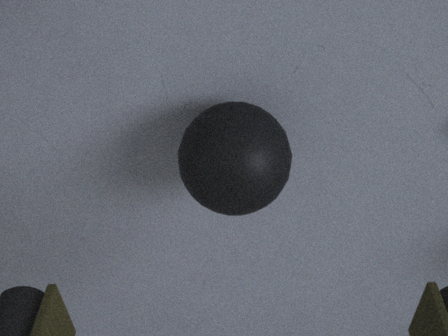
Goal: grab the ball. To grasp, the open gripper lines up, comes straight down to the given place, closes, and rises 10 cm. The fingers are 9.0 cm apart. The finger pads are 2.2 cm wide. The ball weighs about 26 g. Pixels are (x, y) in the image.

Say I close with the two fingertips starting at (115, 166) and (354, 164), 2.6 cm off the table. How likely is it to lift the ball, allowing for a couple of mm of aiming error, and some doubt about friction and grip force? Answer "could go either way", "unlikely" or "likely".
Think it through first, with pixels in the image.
Way in: clear.
The fingers overlap it by 1.7 cm from their tips.
Width at the pads: 4.1 cm
Once gripped, the pads press on it about 10° from head-on.
Weight: about 26 g
Center of mass: (234, 158), 0.1 cm horizontally from the middle of where it's gripped
The pads can hold that.
Answer: likely
